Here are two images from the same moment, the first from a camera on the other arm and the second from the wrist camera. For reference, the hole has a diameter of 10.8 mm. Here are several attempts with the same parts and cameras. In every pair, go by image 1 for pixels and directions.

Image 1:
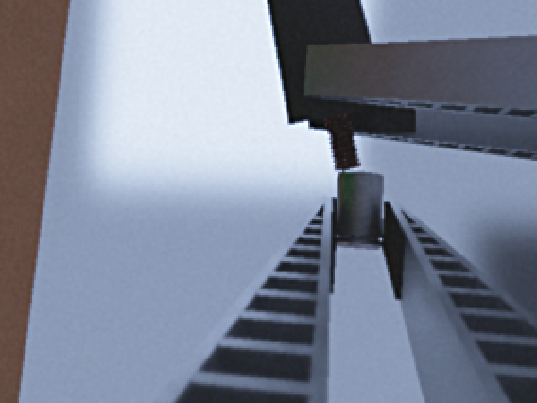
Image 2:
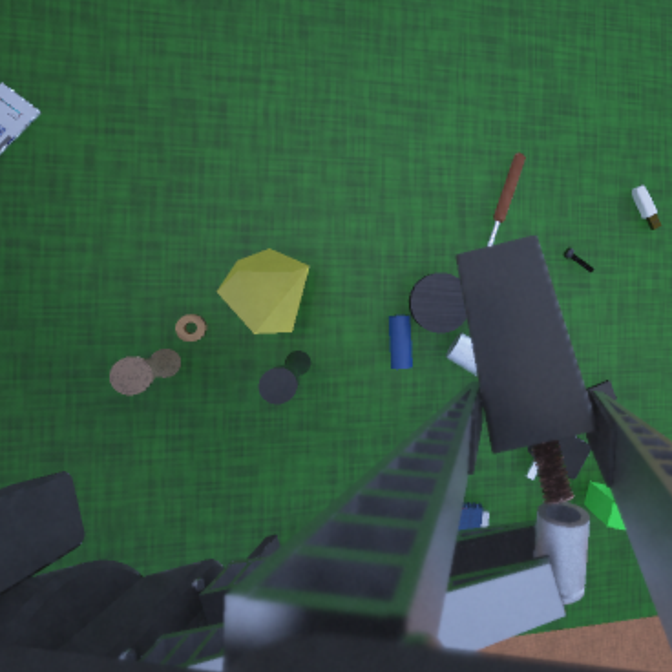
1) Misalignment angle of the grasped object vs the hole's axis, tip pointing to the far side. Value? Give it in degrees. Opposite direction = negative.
19
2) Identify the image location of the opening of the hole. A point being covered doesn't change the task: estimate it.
(360, 175)
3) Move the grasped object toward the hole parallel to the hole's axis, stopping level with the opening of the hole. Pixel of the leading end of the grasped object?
(347, 173)
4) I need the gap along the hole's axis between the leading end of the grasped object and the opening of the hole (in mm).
1.9 mm

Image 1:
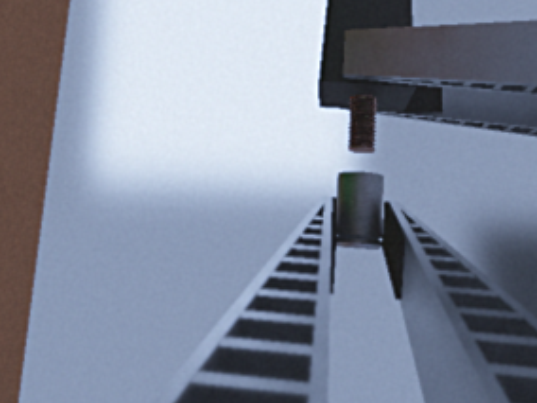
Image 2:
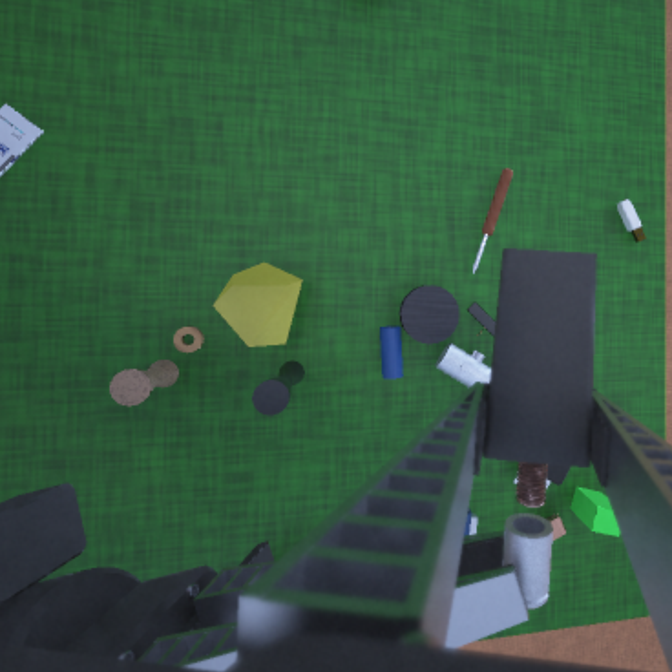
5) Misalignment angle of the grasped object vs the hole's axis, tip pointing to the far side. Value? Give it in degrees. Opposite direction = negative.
0
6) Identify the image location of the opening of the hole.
(360, 175)
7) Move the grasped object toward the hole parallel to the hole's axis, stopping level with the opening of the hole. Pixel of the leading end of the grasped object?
(360, 175)
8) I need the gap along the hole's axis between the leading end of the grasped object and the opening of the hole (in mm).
8.4 mm

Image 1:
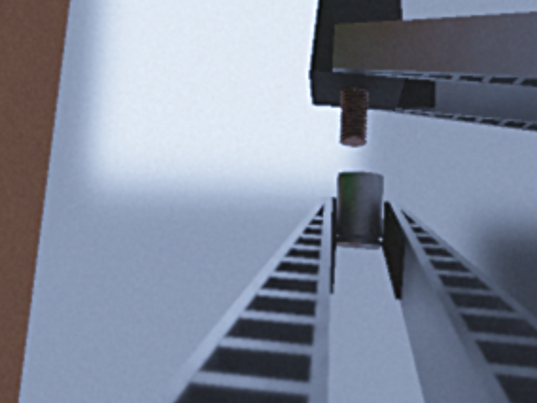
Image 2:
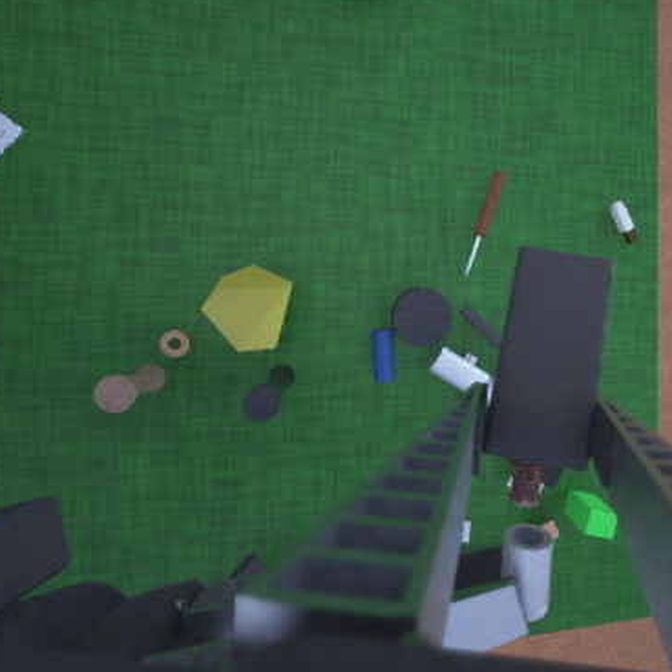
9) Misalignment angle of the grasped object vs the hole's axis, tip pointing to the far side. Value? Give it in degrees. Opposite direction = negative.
-5
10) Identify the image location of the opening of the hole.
(360, 175)
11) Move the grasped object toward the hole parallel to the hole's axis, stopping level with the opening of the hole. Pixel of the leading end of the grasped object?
(351, 173)
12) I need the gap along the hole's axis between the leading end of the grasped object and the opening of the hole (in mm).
10.5 mm

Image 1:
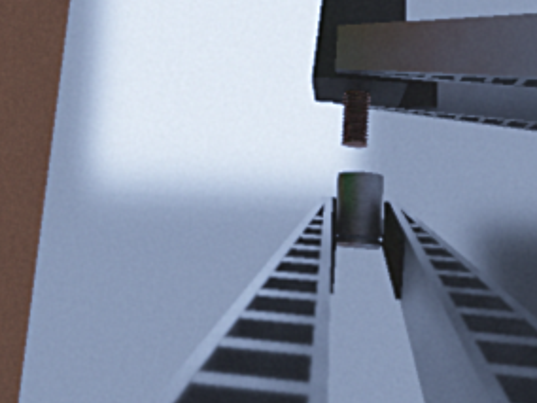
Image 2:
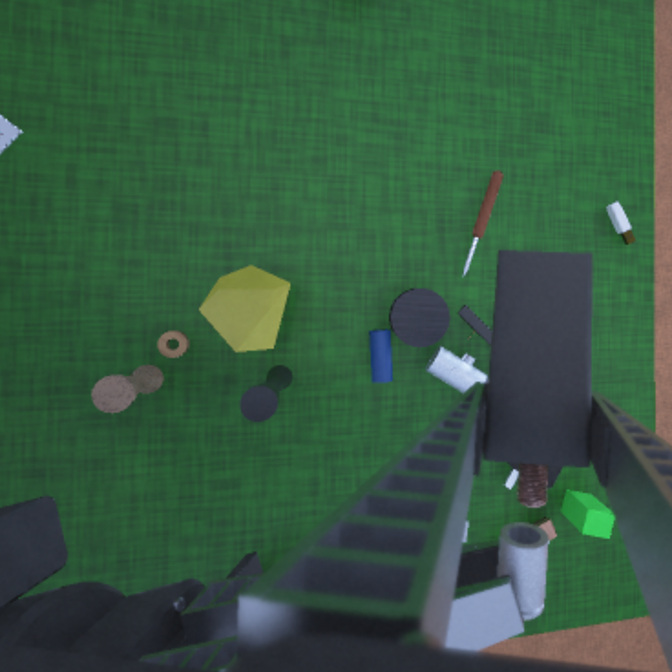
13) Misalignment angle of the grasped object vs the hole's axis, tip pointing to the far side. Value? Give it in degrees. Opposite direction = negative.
1
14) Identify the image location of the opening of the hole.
(360, 175)
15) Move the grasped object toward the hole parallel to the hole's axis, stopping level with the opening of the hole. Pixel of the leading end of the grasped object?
(352, 175)
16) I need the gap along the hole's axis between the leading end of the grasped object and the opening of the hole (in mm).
10.5 mm
